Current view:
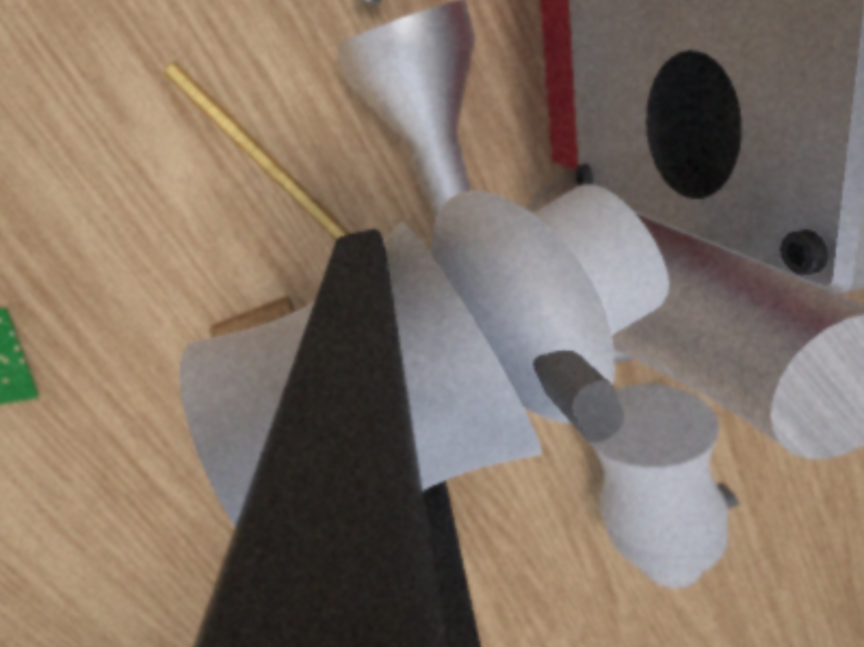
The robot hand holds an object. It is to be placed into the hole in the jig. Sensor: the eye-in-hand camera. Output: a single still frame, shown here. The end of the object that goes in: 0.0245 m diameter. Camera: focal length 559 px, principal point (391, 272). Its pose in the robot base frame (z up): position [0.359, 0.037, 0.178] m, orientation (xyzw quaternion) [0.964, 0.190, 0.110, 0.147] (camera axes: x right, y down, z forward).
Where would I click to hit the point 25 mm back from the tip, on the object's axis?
(495, 317)

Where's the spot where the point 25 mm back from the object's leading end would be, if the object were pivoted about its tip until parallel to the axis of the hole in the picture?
(481, 275)

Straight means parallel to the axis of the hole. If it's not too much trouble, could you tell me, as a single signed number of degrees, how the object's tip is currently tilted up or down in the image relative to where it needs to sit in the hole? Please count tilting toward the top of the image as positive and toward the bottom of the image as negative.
+17.8°

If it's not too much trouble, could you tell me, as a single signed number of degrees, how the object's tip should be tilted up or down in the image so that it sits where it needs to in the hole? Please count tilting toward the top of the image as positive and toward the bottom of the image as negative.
-17.8°

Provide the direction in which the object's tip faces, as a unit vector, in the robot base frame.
[0.62, 0.78, -0.06]

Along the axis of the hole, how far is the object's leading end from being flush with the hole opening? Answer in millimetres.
15 mm

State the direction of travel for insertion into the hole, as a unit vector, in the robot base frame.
[0.83, 0.56, 0.00]

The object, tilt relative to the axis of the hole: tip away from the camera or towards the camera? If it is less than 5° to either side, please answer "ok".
ok

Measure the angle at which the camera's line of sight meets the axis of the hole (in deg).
55.4

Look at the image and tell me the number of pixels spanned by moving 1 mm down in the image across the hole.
5.9

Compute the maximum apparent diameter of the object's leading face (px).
136

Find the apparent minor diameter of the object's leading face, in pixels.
55

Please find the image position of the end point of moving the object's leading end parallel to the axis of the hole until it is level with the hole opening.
(698, 226)

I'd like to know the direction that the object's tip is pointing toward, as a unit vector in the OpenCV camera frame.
[0.86, -0.50, 0.03]

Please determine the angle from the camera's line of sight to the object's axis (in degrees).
67.7

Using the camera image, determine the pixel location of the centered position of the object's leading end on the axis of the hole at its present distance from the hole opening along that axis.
(607, 144)

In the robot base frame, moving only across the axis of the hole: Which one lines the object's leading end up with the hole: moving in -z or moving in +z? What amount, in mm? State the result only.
3 mm -z

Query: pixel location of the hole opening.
(687, 127)

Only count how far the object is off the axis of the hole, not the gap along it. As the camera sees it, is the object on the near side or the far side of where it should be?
the far side

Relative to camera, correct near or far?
Near

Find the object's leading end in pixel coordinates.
(620, 244)

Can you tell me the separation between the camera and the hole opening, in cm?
11.0 cm
